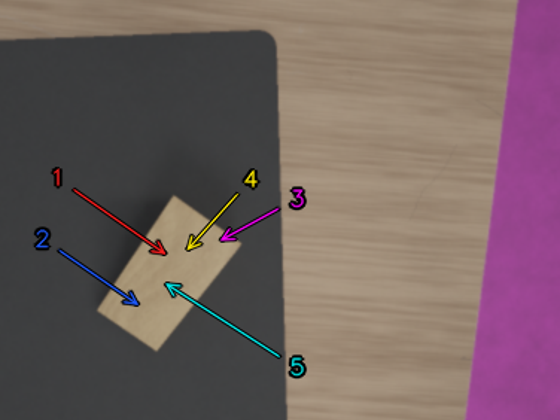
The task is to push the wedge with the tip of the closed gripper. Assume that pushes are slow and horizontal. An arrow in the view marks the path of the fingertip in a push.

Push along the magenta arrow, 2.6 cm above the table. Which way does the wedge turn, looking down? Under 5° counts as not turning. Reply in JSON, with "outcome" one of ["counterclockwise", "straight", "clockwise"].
{"outcome": "straight"}
